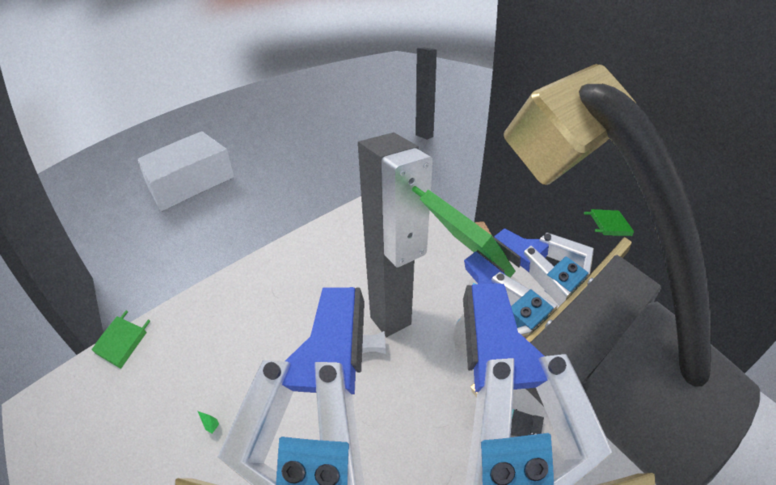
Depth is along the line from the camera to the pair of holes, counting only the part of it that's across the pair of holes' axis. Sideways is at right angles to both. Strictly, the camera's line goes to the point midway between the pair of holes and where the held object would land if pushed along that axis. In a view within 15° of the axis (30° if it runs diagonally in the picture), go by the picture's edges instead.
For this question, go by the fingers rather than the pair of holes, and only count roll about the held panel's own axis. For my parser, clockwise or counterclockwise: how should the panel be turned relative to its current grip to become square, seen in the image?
clockwise
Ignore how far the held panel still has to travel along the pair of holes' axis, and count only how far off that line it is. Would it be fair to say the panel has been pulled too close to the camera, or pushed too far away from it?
pushed
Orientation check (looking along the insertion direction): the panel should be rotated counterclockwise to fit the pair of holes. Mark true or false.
False
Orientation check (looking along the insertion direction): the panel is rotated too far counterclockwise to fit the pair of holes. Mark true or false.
True
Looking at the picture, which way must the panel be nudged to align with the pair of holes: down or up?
Down
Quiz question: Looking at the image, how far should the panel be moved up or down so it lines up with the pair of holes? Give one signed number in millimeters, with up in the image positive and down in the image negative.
-10 mm
